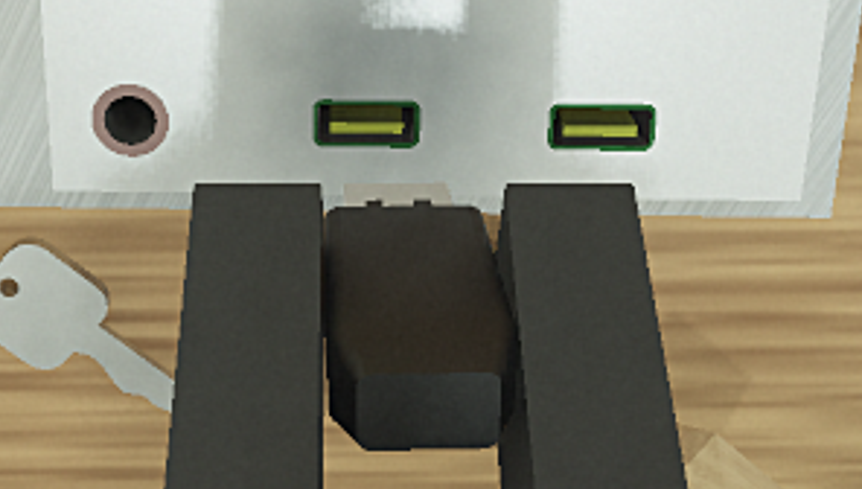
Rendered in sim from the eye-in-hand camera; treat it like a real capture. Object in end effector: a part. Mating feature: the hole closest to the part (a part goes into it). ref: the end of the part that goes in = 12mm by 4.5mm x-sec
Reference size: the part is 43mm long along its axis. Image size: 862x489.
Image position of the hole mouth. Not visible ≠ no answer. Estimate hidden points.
[366, 123]

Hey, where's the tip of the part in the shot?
[394, 200]

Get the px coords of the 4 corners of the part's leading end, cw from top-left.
[342, 183], [447, 181], [446, 217], [342, 219]

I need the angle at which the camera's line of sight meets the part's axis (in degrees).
25°

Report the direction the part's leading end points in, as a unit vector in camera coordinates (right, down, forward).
[-0.03, -0.34, 0.94]

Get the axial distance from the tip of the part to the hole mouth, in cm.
2.46 cm

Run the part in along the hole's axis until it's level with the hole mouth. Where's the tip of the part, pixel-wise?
[388, 122]

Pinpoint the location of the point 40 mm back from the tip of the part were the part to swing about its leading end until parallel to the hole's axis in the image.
[409, 394]

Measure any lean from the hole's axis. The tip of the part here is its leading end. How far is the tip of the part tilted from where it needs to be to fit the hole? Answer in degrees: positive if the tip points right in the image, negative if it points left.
-2°

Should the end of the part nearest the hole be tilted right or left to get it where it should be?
right

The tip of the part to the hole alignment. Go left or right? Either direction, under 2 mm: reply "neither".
Left

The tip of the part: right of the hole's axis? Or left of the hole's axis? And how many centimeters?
Right, 0.30 cm

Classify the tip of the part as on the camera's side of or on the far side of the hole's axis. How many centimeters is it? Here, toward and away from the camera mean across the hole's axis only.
0.00 cm

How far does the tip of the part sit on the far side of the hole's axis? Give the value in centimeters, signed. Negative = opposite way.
0.00
